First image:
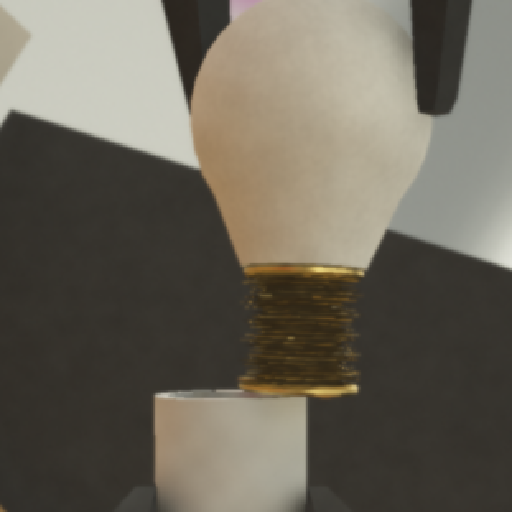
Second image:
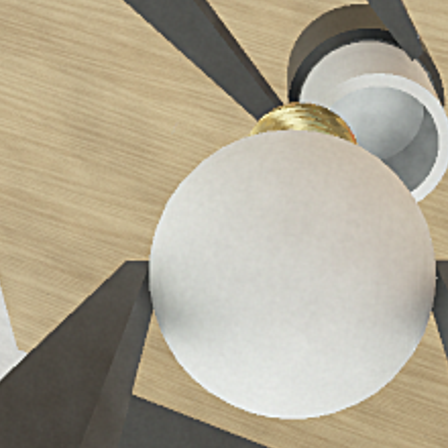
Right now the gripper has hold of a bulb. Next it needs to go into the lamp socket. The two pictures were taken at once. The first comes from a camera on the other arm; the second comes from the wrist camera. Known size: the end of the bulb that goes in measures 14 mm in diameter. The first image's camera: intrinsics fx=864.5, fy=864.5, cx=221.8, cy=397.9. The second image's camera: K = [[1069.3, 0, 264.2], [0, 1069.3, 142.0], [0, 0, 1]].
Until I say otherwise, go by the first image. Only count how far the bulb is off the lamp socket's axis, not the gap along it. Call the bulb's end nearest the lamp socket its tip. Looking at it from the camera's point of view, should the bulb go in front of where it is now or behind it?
behind

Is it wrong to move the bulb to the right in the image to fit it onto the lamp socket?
Yes

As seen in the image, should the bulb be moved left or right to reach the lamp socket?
Left

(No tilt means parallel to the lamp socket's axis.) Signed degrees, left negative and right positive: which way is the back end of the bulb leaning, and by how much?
+3°

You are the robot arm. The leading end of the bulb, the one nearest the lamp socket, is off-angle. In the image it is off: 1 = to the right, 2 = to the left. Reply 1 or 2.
2

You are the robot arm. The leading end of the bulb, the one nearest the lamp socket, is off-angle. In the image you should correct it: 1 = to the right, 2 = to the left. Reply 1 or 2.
1
